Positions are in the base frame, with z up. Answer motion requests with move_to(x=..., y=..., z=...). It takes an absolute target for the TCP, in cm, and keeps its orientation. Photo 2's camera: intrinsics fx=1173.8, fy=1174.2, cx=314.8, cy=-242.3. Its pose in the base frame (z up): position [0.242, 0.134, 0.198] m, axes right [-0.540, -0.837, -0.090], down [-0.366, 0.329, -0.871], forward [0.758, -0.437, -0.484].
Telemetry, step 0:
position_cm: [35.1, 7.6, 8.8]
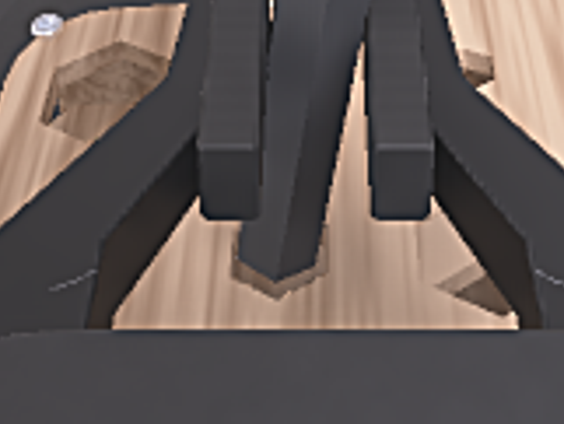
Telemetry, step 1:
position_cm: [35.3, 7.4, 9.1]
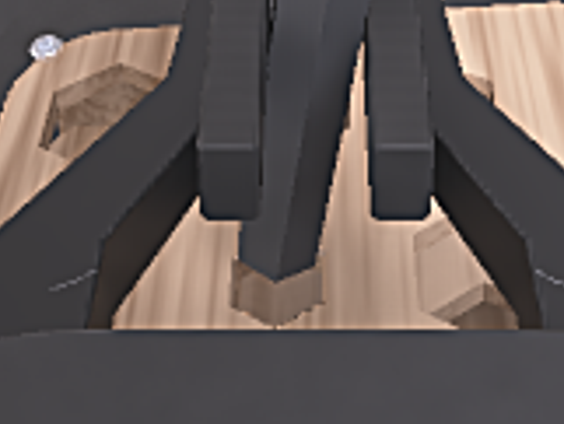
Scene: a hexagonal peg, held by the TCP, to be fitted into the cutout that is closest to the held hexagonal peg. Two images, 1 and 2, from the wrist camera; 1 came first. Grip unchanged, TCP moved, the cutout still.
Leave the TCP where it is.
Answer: move_to(x=35.3, y=7.4, z=9.1)

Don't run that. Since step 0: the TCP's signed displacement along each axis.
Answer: [0.2, -0.2, 0.3]
